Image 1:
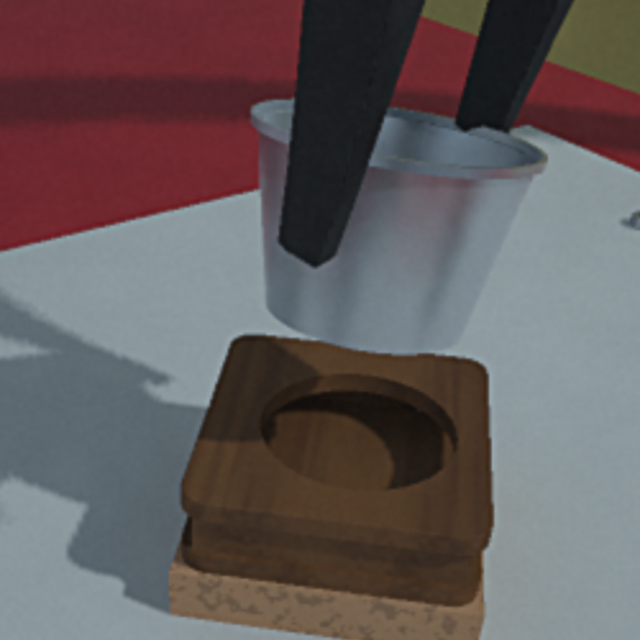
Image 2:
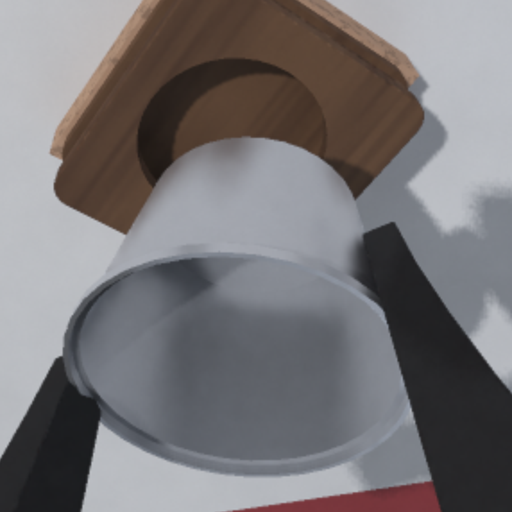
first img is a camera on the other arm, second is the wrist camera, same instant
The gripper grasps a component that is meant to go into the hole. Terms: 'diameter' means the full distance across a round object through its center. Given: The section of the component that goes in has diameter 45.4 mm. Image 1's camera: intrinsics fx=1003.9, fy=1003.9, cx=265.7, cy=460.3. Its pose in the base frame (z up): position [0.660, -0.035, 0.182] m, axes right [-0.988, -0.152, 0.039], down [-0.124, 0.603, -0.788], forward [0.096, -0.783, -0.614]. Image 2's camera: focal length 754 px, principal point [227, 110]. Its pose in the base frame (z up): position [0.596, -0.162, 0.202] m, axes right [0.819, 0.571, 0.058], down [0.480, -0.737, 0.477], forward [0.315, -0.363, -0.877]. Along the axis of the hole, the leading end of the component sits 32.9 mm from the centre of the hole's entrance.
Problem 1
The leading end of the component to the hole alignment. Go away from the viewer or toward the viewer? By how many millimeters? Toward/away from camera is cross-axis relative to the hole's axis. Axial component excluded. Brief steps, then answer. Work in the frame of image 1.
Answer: Image 1: leading end at [364, 314], hole at [358, 427]
Image 2: leading end at [253, 220], hole at [232, 145]
Let g be the gap along the axis, d the offset away from image 1's camera, and s the offset to the right in image 1
s ≈ -1.8 mm
In image 1 it looks 25.7 mm out along the axis: 0.81 g + 0.58 d = 25.7
In image 2 it looks 2.5 mm across the axis (right is positive): -0.64 d - 0.76 s = 2.5
Solving: g = 33.0 mm, d = -1.8 mm
=> away, 1.8 mm

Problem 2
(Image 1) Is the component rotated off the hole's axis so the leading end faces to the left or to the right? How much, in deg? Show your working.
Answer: Leading end at [364, 314]
30 mm back along its center line: [389, 181]
If it were straight, that would be at [378, 188]
The difference has a component of 10.1 px to the right
At about 4.76 px/mm, that's 10.1 / 4.76 = 2.1 mm
Its back end leans asin(2.1 / 30) = 4° that way, so its leading end points to the left
=> left, 4 degrees

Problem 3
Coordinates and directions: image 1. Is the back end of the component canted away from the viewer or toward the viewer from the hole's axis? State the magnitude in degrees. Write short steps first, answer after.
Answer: If it were straight, the component would be seen about 61° from end-on
It's seen about 71° from end-on
Its back end leans 71 - 61 = 10° away from the viewer, so its leading end points toward the viewer
=> away, 10 degrees
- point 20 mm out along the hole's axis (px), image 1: [366, 359]
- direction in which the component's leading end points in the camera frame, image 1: [-0.13, 0.87, 0.47]
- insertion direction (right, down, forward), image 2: [-0.06, -0.48, 0.88]
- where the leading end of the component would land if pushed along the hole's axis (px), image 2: [241, 143]
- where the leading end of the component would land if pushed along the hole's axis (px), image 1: [350, 431]
